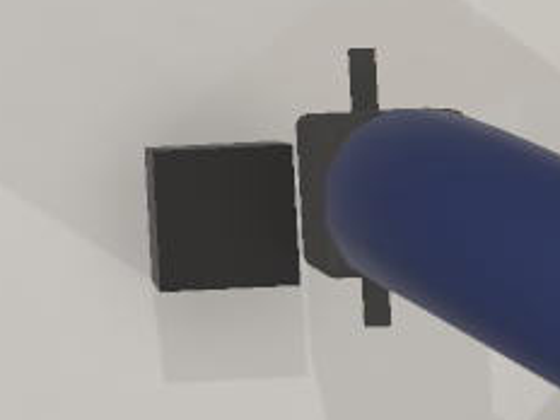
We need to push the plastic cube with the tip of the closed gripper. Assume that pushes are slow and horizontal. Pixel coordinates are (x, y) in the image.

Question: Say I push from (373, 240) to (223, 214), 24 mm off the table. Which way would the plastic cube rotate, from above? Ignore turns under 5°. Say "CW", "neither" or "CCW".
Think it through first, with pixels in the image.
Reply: In the image, it goes mostly left.
The center of mass is at (220, 214).
The push's line passes through the center of mass.
Pushing left, through the center of mass, slides it with almost no turn.
Answer: neither
